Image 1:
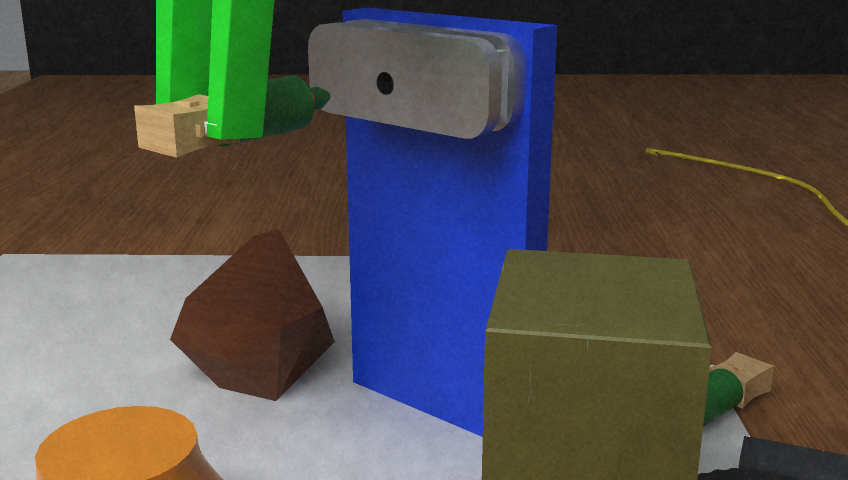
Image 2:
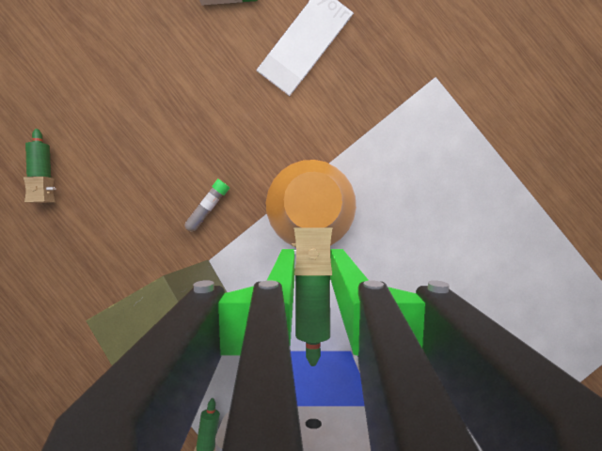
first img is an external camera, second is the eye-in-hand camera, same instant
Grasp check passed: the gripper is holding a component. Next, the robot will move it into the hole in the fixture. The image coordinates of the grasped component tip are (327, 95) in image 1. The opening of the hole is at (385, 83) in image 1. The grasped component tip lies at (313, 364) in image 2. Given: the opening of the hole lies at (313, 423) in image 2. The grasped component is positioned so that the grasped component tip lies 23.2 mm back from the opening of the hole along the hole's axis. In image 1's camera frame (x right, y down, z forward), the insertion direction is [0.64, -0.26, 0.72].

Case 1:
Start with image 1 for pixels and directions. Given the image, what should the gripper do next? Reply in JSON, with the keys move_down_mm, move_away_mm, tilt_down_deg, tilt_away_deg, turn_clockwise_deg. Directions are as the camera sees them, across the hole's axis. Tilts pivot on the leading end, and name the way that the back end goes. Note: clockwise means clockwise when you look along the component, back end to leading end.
{"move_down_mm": -0.1, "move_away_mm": 0.1, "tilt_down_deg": 0, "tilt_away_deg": 0, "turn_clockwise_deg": 0}
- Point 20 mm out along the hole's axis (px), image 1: (335, 93)
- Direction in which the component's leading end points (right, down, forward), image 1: [0.64, -0.26, 0.72]
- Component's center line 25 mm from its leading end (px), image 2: (312, 302)
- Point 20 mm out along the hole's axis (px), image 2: (313, 373)
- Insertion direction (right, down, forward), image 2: [0.00, 1.00, 0.00]
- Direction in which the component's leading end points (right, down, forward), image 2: [0.00, 1.00, 0.00]
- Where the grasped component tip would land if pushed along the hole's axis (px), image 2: (313, 423)
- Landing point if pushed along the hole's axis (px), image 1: (385, 83)
